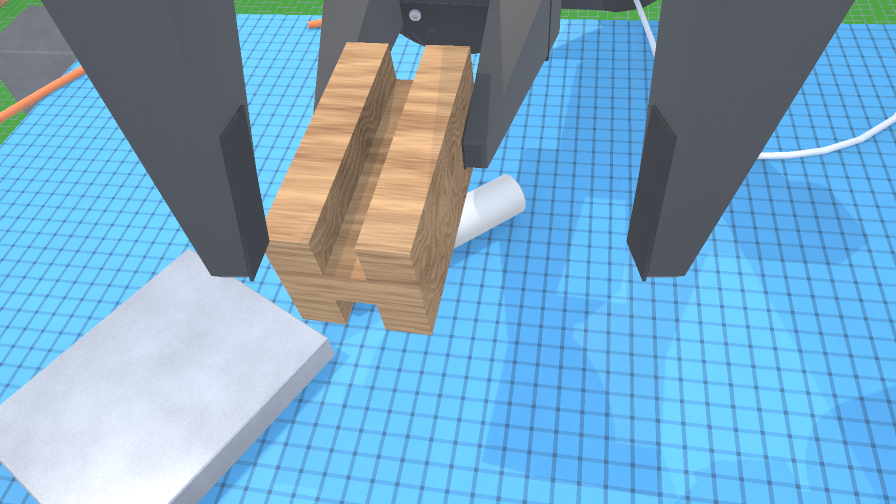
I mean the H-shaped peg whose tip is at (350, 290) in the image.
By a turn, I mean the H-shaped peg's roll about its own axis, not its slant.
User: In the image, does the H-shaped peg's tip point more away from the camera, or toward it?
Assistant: Toward
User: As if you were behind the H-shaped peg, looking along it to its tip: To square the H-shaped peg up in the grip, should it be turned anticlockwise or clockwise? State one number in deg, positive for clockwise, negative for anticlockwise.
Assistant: -2.0
